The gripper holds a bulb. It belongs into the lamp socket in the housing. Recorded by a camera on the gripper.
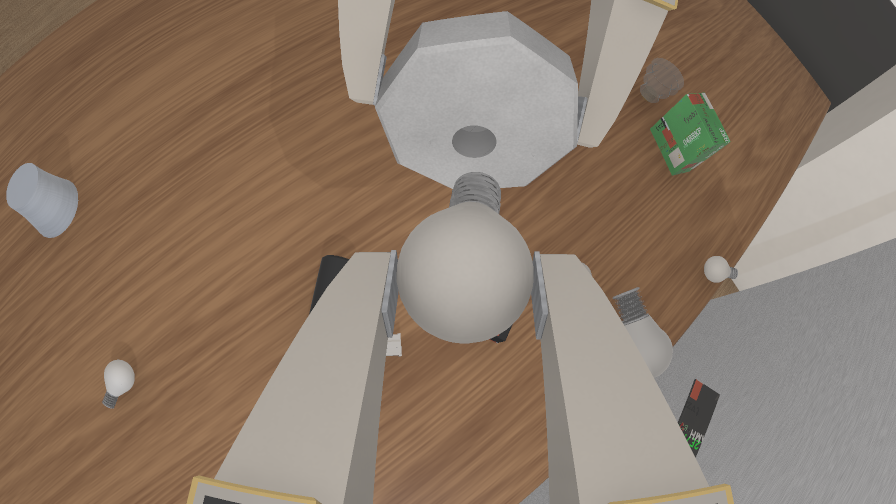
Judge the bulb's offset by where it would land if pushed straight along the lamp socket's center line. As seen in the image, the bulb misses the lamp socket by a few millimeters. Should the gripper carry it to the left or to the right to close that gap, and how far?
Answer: To the left, 1 mm
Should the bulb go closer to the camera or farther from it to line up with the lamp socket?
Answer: Farther
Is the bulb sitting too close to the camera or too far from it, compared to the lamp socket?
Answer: Too close
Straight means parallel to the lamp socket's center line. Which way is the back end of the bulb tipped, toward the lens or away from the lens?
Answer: Toward the lens
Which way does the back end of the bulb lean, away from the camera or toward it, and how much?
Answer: Toward the camera, 12 degrees.
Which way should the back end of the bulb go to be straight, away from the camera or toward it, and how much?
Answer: Away from the camera, 12 degrees.
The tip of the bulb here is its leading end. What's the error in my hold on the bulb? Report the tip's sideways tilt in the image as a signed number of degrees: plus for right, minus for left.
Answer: 5°
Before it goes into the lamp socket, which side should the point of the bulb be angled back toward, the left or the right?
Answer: It should be angled back toward the left.
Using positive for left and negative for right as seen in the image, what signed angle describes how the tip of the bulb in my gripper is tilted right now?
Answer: -5°
